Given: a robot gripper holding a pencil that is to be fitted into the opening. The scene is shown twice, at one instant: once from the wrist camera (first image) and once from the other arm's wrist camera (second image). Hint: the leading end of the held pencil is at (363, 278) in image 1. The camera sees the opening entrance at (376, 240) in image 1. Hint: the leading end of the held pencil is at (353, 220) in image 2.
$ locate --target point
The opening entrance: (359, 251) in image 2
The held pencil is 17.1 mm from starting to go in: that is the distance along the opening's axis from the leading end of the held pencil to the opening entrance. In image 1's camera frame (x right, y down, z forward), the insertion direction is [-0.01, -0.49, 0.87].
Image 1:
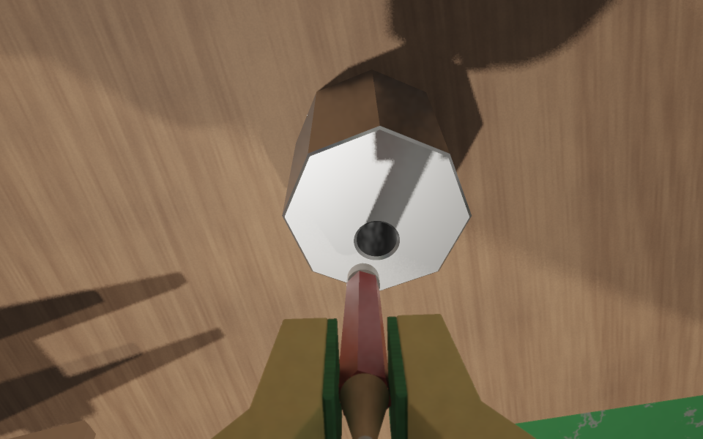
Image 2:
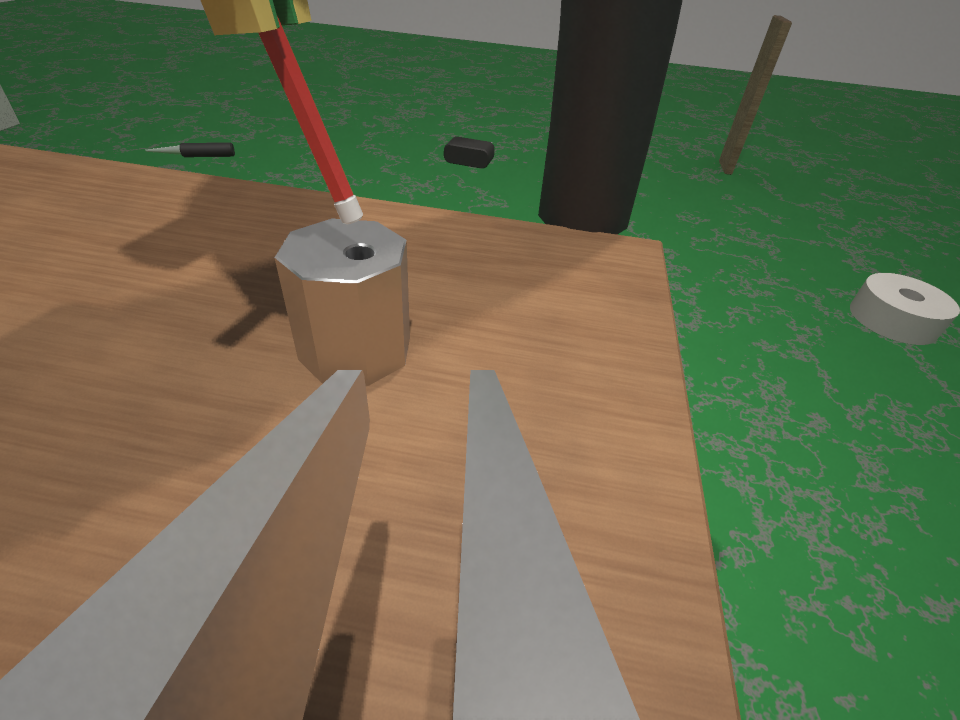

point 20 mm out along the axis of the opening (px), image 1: (380, 278)
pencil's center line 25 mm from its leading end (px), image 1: (363, 303)
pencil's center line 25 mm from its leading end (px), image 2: (326, 158)
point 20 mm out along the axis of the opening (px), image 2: (355, 208)
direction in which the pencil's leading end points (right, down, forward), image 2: [0.28, 0.79, 0.55]
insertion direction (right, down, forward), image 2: [-0.06, 0.75, 0.66]
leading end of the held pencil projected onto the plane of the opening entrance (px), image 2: (357, 257)
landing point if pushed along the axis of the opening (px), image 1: (361, 246)
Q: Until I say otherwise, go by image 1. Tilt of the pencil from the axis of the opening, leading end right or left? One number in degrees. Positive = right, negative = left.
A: 0
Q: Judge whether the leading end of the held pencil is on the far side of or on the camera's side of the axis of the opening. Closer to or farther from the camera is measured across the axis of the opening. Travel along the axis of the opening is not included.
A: far side
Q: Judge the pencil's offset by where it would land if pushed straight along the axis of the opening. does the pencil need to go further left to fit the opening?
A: no
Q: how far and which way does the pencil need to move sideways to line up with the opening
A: 5 mm right
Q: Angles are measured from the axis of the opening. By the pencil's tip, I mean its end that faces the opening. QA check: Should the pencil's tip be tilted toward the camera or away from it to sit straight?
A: The tip should be tilted 21° toward the camera.
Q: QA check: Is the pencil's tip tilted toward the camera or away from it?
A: The tip is tilted 21° away from the camera.
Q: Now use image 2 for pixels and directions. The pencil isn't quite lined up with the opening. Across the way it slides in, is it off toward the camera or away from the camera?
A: toward
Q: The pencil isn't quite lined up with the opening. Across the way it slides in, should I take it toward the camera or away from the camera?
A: away
